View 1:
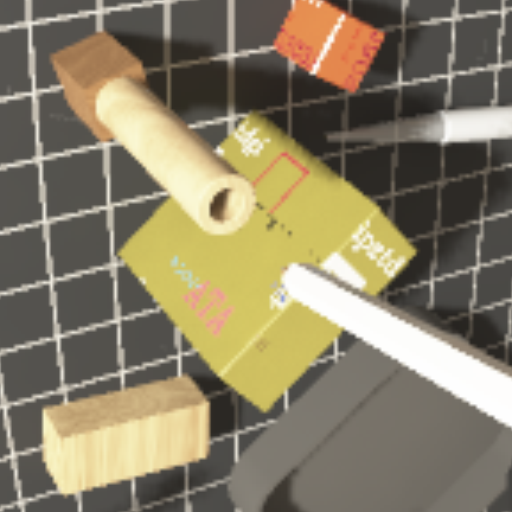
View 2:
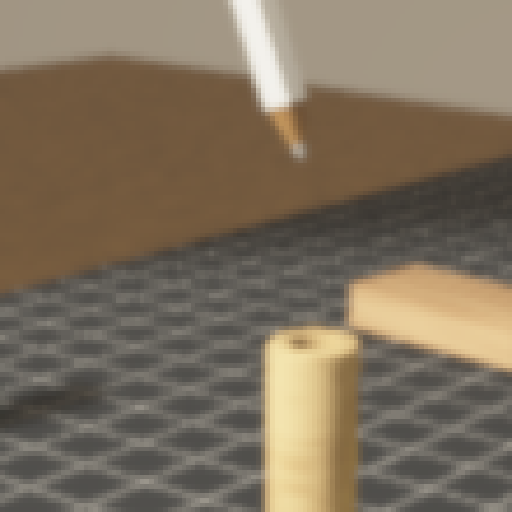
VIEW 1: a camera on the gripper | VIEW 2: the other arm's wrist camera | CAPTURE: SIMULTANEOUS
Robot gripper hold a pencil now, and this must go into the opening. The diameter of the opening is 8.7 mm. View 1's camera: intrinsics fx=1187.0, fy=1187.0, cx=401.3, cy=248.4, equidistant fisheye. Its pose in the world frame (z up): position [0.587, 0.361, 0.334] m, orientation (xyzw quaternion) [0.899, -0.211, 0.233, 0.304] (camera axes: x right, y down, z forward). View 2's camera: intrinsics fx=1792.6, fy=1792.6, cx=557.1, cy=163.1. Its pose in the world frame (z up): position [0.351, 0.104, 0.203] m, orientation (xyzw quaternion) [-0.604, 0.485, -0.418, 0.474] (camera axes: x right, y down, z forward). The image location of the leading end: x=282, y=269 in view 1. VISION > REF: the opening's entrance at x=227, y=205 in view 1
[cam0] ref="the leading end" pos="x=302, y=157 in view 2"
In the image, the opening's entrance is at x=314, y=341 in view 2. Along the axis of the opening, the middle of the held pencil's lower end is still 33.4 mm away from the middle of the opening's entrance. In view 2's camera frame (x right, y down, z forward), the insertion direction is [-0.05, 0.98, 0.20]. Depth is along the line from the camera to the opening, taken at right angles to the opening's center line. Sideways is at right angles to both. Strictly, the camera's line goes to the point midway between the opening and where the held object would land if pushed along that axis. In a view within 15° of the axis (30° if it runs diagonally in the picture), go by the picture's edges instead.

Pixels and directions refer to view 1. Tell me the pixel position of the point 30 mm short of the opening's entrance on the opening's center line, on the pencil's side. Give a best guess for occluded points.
x=286, y=263

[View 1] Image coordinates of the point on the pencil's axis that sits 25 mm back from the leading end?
x=328, y=295

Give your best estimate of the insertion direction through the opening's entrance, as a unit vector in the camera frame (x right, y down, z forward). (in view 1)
[-0.55, -0.45, 0.71]

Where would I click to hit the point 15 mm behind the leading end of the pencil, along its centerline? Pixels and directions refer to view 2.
x=276, y=73

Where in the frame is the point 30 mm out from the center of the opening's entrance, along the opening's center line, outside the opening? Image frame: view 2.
x=317, y=175

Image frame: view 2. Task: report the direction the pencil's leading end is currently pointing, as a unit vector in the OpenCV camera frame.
[0.27, 0.95, 0.13]

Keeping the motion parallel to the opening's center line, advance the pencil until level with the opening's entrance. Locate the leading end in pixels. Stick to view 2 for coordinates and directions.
x=299, y=344

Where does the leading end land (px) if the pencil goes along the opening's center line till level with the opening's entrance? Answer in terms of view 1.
x=216, y=204

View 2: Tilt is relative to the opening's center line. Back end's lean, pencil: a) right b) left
b

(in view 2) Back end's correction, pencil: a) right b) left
a

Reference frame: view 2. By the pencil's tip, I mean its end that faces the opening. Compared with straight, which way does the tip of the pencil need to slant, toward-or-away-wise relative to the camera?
Away from the camera

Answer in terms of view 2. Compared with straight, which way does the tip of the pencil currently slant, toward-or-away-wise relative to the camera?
Toward the camera

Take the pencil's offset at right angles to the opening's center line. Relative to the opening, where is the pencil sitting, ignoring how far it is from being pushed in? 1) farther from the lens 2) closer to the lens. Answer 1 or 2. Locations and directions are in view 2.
2
